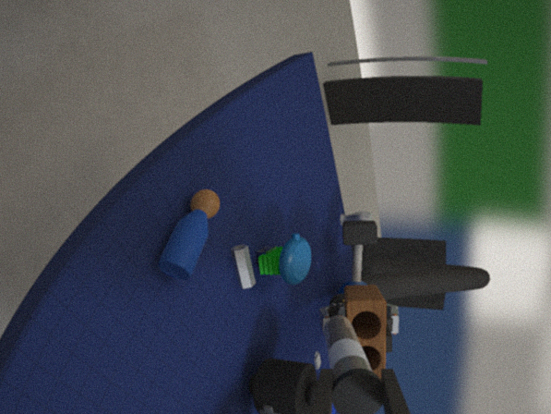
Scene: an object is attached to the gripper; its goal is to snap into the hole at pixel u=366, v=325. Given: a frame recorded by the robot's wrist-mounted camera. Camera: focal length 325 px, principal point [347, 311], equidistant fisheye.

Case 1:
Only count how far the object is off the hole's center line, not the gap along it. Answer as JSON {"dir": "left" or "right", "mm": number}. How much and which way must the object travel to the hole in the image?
{"dir": "right", "mm": 25.1}
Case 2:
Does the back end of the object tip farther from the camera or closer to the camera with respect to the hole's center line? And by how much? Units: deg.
farther, 2°
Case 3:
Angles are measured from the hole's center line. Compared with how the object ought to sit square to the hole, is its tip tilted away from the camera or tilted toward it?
Toward it
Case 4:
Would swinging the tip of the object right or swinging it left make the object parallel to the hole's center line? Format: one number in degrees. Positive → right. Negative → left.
6
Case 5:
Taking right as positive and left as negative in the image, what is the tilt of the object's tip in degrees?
-6°
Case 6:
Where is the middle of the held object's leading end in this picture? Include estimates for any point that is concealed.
[337, 328]
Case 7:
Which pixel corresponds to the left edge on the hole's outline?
[351, 327]
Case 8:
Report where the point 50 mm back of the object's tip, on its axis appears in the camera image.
[344, 350]
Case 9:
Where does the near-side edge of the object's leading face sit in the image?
[336, 316]
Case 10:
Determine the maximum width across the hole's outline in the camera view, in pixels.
30 px
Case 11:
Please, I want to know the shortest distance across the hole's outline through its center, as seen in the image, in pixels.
28 px
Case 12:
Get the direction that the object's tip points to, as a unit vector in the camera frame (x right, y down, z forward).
[-0.13, -0.28, 0.95]
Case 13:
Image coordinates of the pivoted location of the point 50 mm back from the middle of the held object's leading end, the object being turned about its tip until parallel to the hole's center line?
[337, 349]
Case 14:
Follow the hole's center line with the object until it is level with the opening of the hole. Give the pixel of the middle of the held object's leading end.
[337, 327]
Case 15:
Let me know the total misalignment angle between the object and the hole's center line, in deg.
6°
